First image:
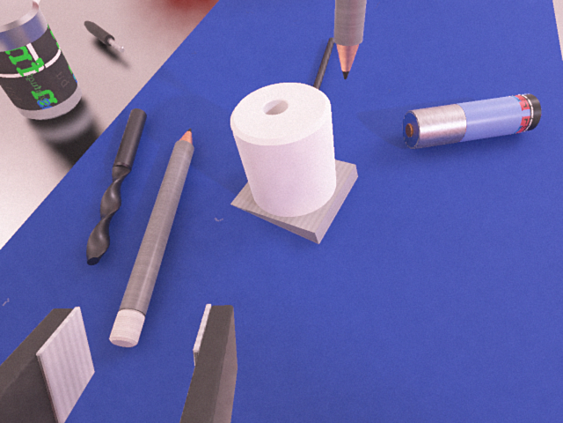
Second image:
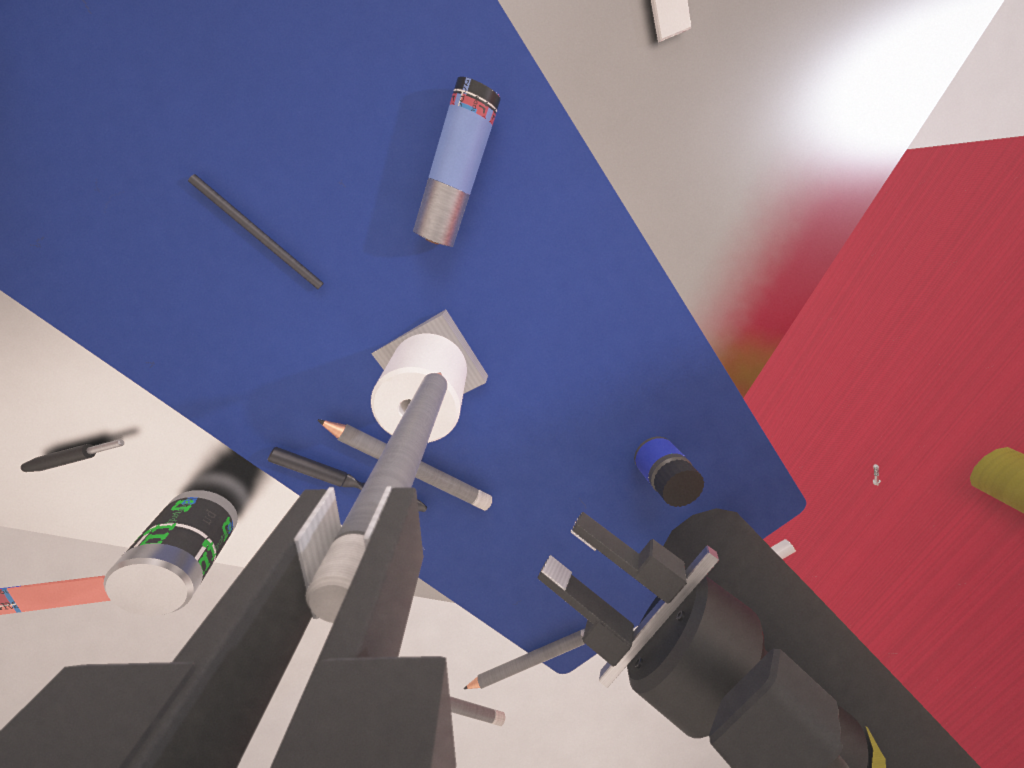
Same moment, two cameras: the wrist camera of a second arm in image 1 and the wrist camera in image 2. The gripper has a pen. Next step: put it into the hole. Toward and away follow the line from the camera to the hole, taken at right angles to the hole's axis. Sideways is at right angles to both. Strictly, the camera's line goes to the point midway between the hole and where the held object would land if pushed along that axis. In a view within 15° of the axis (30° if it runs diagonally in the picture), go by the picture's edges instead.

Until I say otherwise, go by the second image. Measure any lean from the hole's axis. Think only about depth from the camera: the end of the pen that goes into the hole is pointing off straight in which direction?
Away from the camera

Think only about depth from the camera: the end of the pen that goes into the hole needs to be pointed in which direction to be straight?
Toward the camera

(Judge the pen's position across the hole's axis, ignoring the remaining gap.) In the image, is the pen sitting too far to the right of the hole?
Yes

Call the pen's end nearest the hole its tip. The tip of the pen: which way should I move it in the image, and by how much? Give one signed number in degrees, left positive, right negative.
3°

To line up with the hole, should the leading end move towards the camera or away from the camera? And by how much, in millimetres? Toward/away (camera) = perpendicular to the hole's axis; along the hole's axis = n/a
29 mm away

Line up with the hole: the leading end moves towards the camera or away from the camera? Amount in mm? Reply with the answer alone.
29 mm away
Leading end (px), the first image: (345, 78)
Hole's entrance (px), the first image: (275, 106)
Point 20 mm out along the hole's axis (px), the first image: (266, 63)
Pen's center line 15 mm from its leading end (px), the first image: (348, 40)
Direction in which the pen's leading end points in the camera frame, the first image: [0.05, 0.71, 0.71]
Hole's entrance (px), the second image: (410, 409)
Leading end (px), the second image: (440, 373)
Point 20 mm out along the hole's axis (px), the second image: (401, 432)
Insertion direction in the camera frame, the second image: [-0.02, -0.46, 0.89]
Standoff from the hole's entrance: 9 mm
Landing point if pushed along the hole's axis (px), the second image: (442, 364)
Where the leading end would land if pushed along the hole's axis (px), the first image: (346, 99)

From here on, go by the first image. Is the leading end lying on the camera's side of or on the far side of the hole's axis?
Camera's side

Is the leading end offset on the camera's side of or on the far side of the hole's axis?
Camera's side

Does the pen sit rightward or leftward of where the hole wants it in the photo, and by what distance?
Rightward, 30 mm

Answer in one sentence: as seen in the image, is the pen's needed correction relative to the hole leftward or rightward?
Its needed correction is leftward.
